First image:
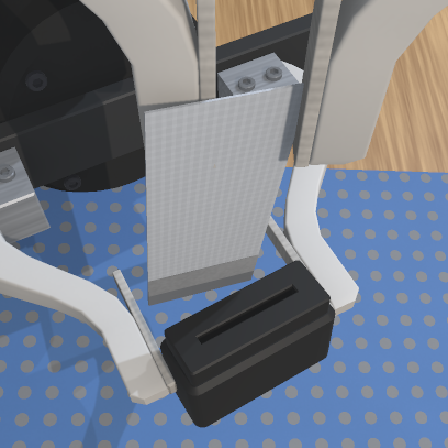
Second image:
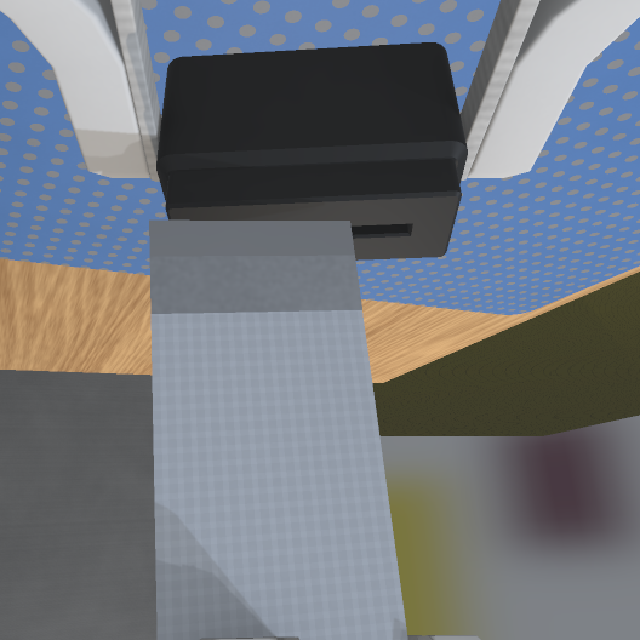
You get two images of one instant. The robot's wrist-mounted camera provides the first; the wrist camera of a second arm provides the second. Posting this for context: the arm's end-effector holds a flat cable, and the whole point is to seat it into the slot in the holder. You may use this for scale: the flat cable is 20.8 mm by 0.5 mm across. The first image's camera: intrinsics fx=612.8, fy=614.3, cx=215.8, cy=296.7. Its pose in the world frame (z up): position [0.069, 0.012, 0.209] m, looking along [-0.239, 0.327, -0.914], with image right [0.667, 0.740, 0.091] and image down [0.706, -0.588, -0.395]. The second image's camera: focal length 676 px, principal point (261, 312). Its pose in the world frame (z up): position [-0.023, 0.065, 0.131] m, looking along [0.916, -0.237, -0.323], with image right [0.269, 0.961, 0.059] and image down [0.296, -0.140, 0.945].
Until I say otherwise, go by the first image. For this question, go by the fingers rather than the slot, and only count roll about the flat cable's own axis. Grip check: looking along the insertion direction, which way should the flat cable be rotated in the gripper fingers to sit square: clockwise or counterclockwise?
Clockwise
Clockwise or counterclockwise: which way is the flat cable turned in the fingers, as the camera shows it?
counterclockwise
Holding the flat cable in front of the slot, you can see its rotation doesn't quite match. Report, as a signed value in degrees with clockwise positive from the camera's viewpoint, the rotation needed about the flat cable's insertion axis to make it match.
-12 degrees
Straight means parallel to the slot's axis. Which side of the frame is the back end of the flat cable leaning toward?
Right
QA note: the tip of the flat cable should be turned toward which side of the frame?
Right
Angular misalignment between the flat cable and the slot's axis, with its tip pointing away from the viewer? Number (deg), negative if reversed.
8
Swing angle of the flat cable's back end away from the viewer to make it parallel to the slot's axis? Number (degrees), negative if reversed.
8
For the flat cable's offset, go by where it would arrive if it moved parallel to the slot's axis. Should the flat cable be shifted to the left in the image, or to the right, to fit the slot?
It should be shifted to the right.
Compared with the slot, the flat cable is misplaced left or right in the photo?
Left
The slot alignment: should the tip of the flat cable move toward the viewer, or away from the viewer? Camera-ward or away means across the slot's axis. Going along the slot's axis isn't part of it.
Toward
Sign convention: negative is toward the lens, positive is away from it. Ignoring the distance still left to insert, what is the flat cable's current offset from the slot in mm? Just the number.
3.7
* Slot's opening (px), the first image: (247, 313)
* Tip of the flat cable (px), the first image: (200, 291)
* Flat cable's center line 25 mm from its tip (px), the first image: (211, 221)
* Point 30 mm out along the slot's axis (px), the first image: (243, 211)
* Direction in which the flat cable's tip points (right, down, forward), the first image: [-0.09, 0.43, 0.90]
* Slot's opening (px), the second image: (312, 234)
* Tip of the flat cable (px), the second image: (251, 221)
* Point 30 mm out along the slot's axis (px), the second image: (323, 495)
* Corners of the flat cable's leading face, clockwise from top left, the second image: (152, 220), (347, 220), (345, 223), (152, 222)
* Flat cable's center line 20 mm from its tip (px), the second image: (267, 413)
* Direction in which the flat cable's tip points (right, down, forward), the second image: [-0.08, -0.93, 0.36]
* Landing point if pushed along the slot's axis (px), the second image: (252, 194)
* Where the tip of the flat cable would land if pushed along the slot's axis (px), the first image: (202, 301)
